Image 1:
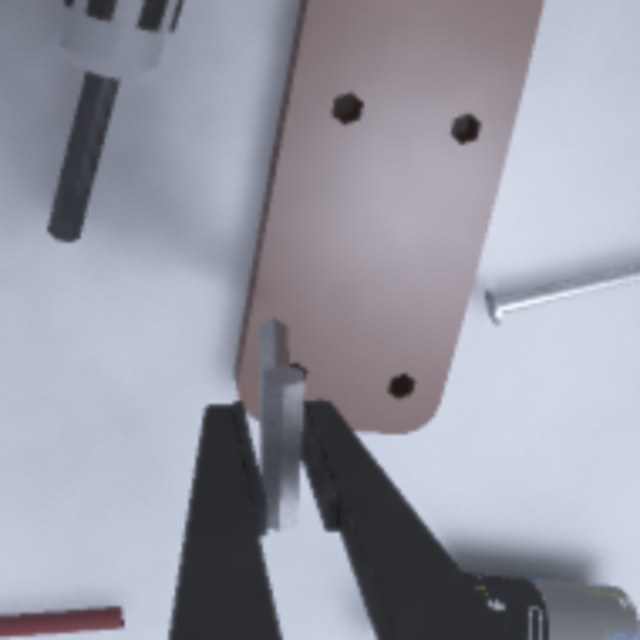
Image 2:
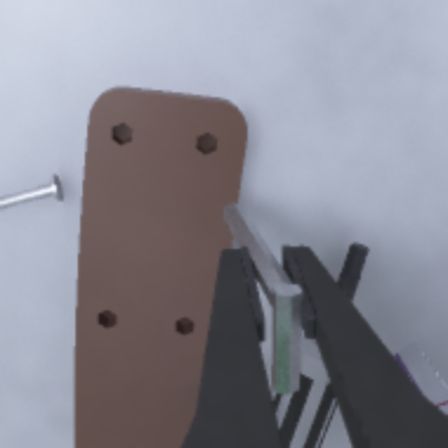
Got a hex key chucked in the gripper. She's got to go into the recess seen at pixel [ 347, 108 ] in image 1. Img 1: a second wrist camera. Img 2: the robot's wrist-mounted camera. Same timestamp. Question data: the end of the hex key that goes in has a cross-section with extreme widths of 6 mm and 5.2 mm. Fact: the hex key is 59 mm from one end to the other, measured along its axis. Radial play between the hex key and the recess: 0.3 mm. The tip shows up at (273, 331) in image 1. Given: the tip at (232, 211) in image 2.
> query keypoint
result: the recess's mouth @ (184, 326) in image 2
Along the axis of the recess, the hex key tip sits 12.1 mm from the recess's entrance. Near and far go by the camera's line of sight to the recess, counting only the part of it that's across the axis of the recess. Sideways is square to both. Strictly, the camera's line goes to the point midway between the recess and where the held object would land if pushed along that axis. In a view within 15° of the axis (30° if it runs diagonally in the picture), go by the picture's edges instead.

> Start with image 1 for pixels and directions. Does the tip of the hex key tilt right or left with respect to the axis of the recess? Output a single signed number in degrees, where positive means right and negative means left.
5
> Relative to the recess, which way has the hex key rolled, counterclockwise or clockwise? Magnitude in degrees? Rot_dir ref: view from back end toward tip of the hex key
8° counterclockwise
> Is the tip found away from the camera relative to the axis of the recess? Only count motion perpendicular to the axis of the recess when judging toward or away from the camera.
Yes
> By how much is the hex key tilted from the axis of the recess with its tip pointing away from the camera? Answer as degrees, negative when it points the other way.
3
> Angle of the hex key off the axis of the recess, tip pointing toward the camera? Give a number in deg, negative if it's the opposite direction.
-3
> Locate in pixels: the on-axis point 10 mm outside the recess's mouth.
(358, 120)
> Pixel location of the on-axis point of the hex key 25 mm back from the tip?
(275, 393)
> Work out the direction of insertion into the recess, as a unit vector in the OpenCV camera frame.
[-0.14, -0.43, 0.89]
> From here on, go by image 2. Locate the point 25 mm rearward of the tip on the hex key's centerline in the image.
(252, 245)
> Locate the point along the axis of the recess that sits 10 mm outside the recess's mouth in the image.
(185, 341)
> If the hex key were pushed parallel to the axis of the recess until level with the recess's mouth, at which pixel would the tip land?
(228, 198)
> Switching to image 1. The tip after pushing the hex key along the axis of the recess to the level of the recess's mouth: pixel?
(266, 305)
